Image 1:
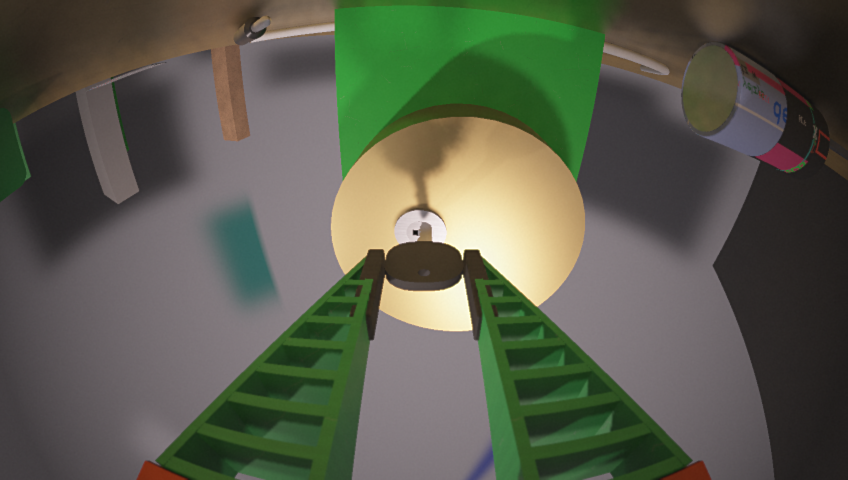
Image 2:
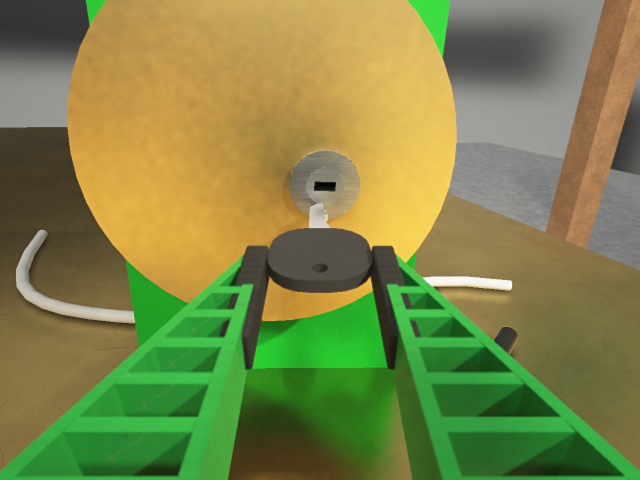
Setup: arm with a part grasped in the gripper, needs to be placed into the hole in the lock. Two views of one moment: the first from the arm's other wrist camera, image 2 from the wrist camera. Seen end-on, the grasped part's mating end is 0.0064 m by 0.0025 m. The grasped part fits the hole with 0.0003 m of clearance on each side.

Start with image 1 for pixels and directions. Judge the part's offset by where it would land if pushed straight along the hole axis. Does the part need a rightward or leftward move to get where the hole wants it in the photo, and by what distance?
Leftward, 1.2 mm

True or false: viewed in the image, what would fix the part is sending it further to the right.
False

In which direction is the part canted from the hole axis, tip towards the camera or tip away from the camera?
Away

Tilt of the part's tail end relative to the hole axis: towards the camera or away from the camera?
Towards

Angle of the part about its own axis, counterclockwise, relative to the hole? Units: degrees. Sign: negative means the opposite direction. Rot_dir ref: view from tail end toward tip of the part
+2

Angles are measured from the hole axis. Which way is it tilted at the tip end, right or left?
left

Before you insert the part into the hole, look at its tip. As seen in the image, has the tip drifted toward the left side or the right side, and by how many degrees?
The left side, 2 degrees

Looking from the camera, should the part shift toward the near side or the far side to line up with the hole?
Far side
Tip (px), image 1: [423, 224]
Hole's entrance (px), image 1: [420, 232]
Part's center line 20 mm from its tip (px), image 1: [423, 247]
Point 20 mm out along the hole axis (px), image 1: [417, 261]
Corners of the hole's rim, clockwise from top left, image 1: [412, 229], [428, 230], [428, 236], [412, 235]
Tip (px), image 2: [320, 207]
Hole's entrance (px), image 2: [325, 186]
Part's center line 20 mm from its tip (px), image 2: [320, 236]
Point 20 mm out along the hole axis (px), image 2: [329, 204]
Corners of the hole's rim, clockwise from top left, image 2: [314, 181], [335, 182], [335, 191], [314, 190]
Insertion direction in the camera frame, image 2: [-0.05, -0.38, 0.93]
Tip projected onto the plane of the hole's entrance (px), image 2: [319, 204]
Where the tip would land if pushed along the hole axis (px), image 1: [424, 221]

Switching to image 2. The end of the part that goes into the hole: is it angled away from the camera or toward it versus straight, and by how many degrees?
Toward the camera, 6°

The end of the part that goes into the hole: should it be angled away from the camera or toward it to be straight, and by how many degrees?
Away from the camera, 6°
